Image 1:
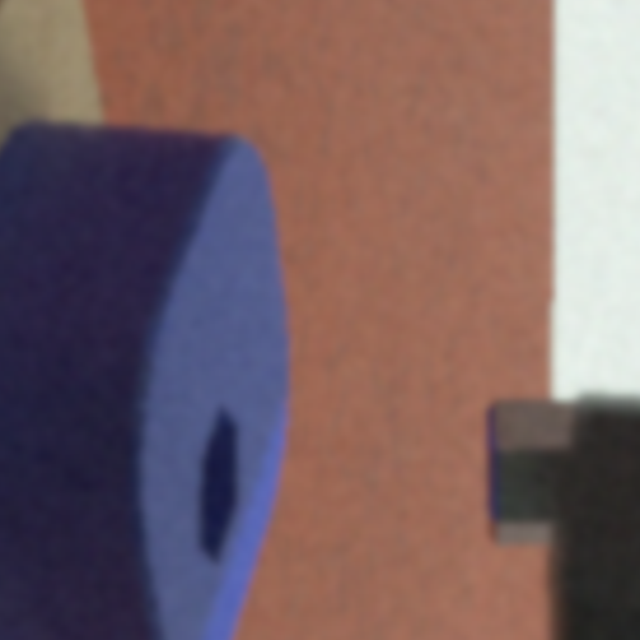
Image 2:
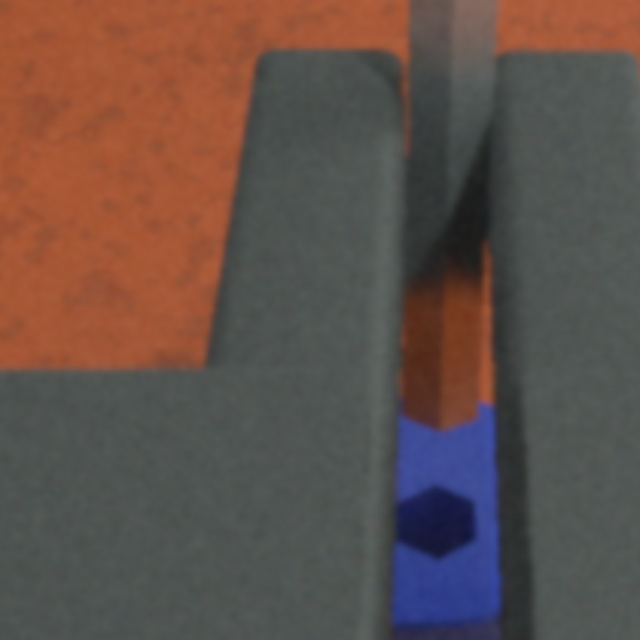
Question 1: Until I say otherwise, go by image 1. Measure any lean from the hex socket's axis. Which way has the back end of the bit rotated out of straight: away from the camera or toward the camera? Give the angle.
Away from the camera, 8°
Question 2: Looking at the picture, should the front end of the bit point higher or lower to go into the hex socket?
higher
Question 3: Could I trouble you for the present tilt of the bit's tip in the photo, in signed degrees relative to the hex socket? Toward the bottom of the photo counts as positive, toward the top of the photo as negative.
+5°
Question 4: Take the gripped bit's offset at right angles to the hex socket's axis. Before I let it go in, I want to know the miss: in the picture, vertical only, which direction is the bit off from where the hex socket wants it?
Up
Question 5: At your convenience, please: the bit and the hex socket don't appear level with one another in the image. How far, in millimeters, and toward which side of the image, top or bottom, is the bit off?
Toward the top, 1.4 mm
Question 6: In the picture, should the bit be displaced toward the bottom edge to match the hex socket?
Yes
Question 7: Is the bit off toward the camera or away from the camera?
away from the camera
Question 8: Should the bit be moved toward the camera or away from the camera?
toward the camera
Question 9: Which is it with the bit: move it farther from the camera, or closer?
Move it closer to the camera, 2.1 mm.
